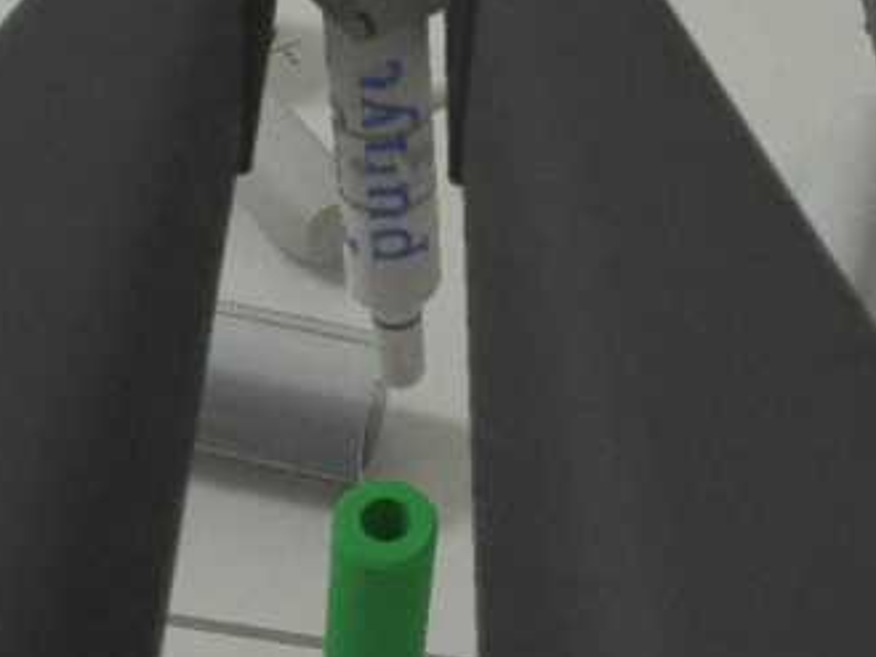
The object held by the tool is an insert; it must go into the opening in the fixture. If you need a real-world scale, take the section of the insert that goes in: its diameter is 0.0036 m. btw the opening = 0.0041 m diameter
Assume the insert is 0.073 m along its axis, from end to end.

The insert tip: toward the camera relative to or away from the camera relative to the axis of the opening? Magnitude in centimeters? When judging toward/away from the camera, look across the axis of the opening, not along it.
Toward, 0.20 cm
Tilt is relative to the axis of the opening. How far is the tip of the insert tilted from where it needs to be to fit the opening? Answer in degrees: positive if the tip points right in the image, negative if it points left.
+6.7°
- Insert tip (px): [400, 370]
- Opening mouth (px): [385, 519]
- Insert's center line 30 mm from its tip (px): [375, 25]
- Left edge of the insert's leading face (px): [375, 370]
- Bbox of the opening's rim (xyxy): [359, 497, 411, 541]
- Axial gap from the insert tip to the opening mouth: 1.82 cm
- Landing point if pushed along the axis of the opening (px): [385, 541]
